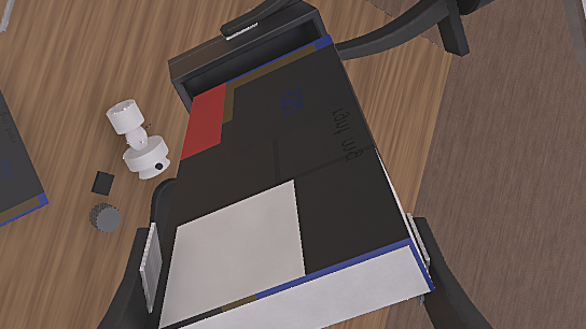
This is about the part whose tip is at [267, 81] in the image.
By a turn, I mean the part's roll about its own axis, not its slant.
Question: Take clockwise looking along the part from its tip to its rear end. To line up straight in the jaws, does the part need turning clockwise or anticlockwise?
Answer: Anticlockwise
